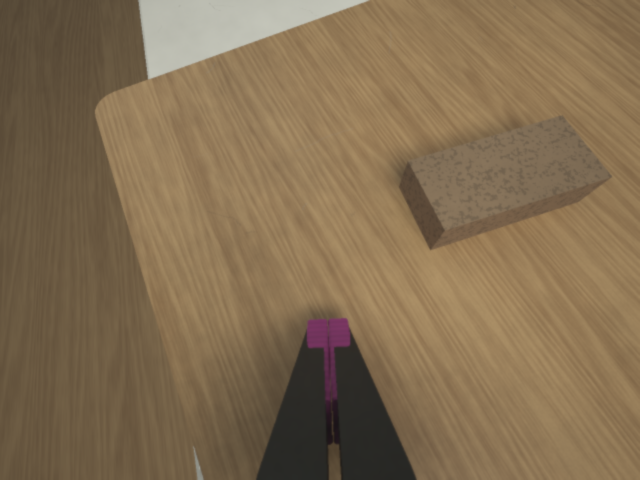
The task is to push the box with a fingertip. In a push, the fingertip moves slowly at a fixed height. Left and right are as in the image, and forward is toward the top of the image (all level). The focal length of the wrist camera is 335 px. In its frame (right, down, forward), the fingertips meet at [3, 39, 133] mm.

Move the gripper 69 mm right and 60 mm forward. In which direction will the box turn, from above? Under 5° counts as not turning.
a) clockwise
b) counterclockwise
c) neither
c
